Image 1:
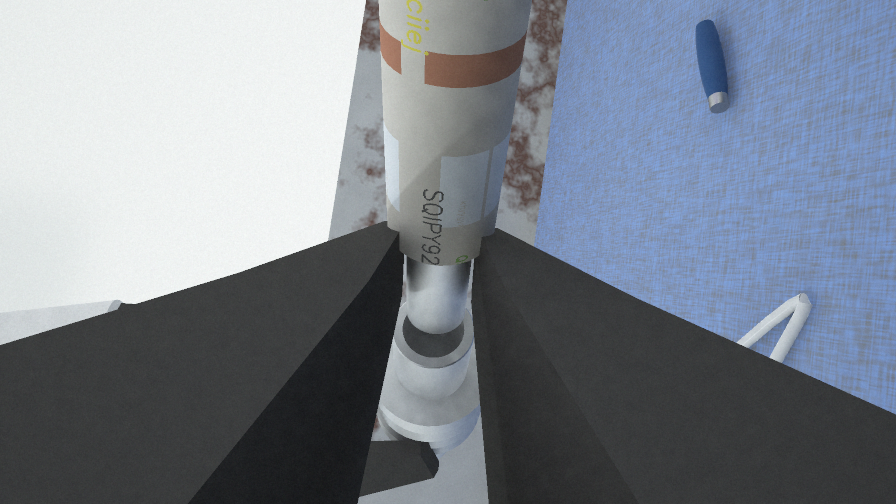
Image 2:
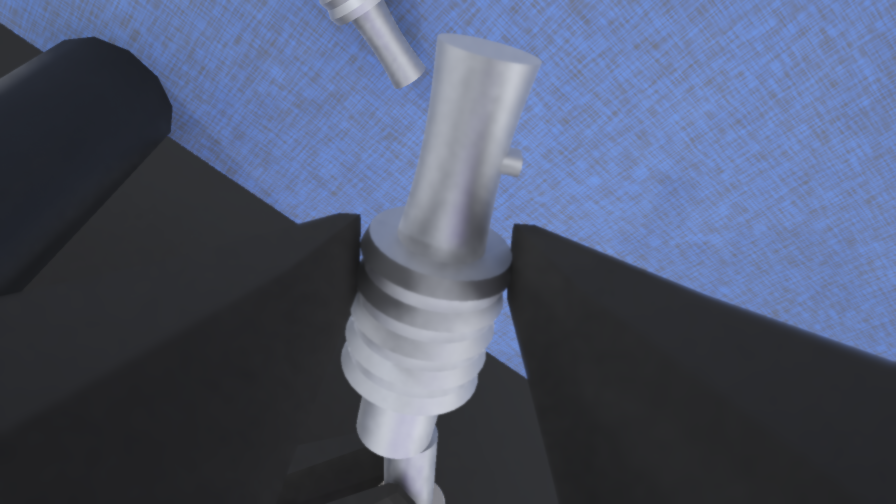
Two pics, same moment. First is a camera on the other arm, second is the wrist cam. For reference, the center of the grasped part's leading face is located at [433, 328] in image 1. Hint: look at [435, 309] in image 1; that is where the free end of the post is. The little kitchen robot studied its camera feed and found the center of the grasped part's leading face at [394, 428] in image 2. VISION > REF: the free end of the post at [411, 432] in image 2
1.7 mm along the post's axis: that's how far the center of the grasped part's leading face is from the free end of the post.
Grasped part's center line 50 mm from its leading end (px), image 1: [428, 395]
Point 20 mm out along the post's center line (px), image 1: [433, 352]
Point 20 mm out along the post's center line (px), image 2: [413, 377]
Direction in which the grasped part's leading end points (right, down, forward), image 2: [-0.22, 0.85, 0.48]
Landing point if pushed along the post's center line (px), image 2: [394, 432]
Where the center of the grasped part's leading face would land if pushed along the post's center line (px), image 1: [433, 324]

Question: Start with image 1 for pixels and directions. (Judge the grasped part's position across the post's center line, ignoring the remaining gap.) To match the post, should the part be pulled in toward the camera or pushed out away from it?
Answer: Pushed out

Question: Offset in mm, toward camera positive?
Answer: 4.6 mm

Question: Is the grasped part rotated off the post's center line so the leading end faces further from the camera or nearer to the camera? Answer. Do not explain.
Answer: Nearer

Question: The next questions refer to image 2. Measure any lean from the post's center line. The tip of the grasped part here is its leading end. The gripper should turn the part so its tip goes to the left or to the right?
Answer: So the tip goes to the right.
